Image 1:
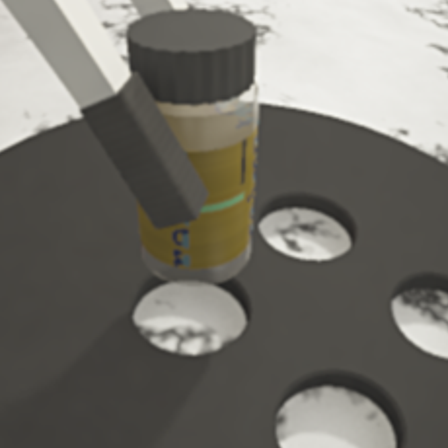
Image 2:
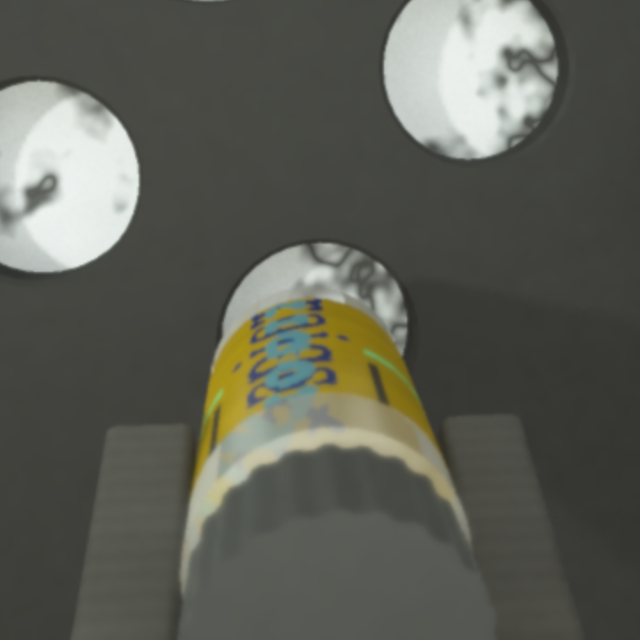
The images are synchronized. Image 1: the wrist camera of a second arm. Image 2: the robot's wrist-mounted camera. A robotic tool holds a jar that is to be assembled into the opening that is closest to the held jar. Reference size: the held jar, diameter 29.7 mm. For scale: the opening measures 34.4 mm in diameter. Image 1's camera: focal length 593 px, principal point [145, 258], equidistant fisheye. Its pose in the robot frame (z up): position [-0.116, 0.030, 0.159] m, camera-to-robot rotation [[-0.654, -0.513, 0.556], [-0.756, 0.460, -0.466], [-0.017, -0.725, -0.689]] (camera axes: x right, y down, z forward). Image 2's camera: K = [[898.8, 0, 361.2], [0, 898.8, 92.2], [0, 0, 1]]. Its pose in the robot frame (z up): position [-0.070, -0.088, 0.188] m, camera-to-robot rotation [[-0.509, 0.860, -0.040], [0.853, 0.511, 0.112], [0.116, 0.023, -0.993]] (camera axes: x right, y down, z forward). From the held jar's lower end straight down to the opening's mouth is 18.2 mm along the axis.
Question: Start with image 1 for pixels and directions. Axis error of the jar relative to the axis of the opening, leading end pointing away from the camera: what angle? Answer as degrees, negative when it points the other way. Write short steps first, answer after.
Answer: Leading end at [195, 253]
50 mm back along its center line: [192, 87]
If it were straight, that would be at [203, 90]
The difference has a component of 2.3 px away from the camera
At about 2.0 px/mm, that's 2.3 / 2.0 = 1.2 mm
Its rear end leans asin(1.2 / 50) = 1° that way, so its leading end points towards the camera
Answer: -1
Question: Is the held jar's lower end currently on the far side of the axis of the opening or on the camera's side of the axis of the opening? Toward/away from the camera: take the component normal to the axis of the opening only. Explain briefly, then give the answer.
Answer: Image 1: leading end at [195, 253], opening at [190, 305]
Image 2: leading end at [306, 375], opening at [318, 340]
Let g be the gap along the axis, d the offset away from image 1's camera, and s the offset to the right in image 1
s ≈ 0.6 mm
In image 1 it looks 14.4 mm out along the axis: 0.67 g + 0.74 d = 14.4
In image 2 it looks -3.1 mm across the axis (right is positive): -1.0 d = -3.1
Solving: g = 18.1 mm, d = 3.1 mm
Answer: far side
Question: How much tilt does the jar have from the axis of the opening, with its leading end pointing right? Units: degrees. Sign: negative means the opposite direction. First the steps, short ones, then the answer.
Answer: Leading end at [195, 253]
50 mm back along its center line: [192, 87]
If it were straight, that would be at [203, 90]
The difference has a component of 11.0 px left
At about 4.45 px/mm, that's 11.0 / 4.45 = 2.5 mm
Its rear end leans asin(2.5 / 50) = 3° that way, so its leading end points right
Answer: +3
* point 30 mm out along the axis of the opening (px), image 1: [194, 227]
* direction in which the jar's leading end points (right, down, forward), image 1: [0.06, 0.74, 0.67]
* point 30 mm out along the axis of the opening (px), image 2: [333, 401]
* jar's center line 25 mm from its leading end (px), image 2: [315, 450]
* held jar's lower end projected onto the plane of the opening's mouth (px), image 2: [301, 341]
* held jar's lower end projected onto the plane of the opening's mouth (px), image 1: [193, 298]
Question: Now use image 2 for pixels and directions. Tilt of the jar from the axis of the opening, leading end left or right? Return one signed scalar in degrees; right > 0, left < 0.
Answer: +1
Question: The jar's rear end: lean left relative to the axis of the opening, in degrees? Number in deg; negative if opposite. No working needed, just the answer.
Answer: +1
